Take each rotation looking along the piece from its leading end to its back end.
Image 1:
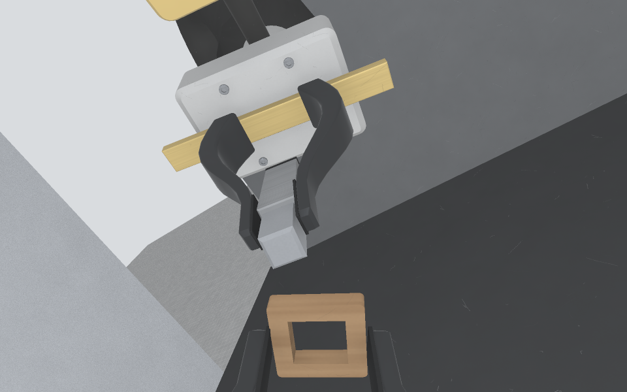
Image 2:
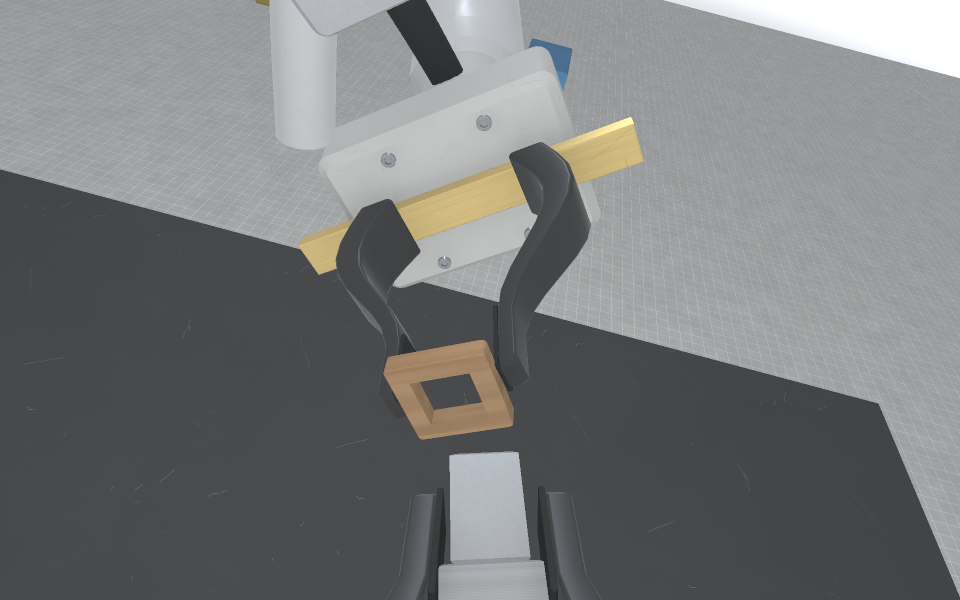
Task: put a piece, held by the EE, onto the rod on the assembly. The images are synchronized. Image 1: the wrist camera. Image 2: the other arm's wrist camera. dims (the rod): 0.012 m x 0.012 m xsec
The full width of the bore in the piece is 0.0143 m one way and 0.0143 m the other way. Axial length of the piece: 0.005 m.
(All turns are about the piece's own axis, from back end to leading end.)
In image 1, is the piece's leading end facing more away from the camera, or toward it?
away
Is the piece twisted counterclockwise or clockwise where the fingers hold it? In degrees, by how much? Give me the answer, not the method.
clockwise, 5 deg
